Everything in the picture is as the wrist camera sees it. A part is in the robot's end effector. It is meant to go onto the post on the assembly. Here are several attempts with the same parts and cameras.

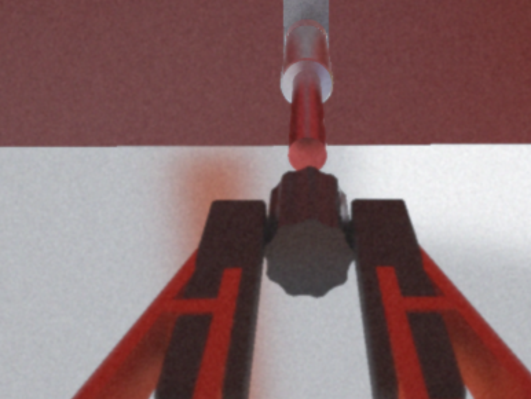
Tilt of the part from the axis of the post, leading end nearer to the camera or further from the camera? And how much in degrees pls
0.0°
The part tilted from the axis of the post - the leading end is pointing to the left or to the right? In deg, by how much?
0.0°
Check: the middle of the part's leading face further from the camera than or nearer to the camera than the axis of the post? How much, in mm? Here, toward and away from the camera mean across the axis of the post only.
0 mm

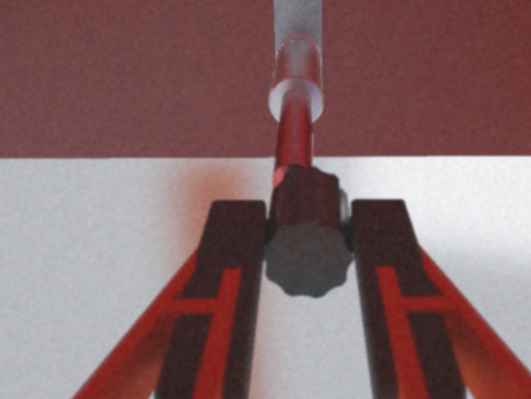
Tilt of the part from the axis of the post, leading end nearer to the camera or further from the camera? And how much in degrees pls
1.9° nearer
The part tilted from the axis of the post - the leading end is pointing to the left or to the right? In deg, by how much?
1.4° right
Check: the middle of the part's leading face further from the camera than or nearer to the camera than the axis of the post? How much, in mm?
2 mm nearer

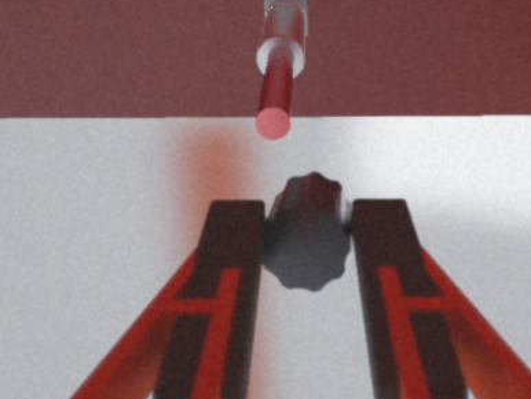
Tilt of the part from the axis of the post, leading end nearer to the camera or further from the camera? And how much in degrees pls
12.9° further
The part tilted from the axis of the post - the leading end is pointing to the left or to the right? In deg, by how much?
5.0° right
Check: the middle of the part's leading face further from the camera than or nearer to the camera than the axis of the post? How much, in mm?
0 mm
